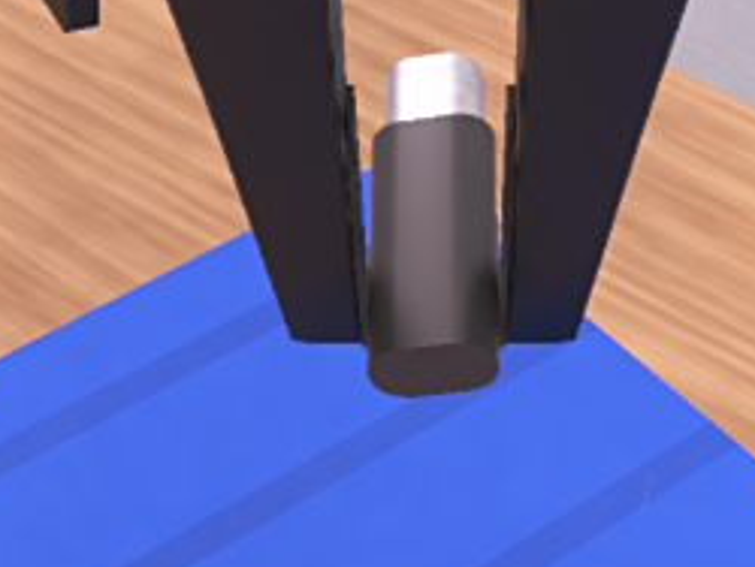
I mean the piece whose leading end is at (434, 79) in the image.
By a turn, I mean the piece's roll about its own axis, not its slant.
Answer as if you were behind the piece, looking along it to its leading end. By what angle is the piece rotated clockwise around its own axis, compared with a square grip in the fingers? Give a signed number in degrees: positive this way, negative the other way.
-12.4
